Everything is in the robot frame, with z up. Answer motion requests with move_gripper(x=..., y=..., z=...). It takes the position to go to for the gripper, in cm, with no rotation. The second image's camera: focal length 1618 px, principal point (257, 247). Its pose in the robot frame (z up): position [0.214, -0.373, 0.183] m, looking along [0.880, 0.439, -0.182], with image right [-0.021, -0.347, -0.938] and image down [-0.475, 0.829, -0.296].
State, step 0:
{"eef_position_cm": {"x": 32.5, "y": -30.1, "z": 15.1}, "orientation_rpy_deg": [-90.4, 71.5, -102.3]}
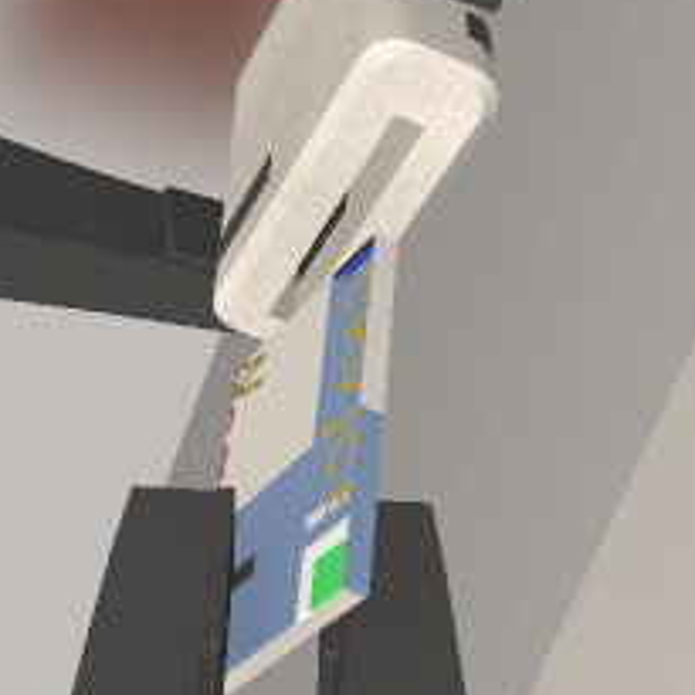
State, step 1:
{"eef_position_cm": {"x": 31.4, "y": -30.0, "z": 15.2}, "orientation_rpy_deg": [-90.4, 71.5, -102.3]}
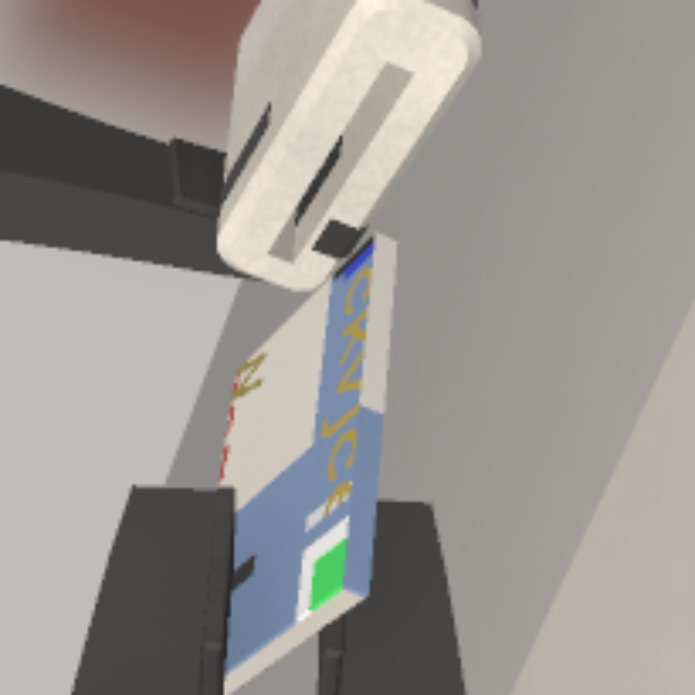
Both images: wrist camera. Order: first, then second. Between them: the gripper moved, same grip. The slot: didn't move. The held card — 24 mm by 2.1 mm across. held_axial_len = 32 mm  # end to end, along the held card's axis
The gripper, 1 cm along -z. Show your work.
Now at {"x": 31.4, "y": -30.0, "z": 15.2}
Move by {"x": 0.0, "y": 0.0, "z": -1.0}
x: 31.4 + 0.0 = 31.4
y: -30.0 + 0.0 = -30.0
z: 15.2 - 1.0 = 14.2
Answer: move_gripper(x=31.4, y=-30.0, z=14.2)
